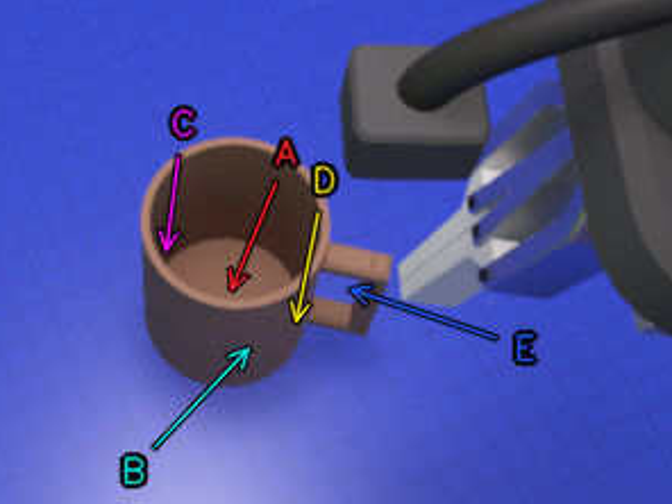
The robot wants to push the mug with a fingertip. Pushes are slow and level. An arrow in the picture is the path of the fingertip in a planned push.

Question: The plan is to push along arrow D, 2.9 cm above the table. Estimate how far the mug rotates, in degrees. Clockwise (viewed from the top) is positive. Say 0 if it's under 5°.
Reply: 36
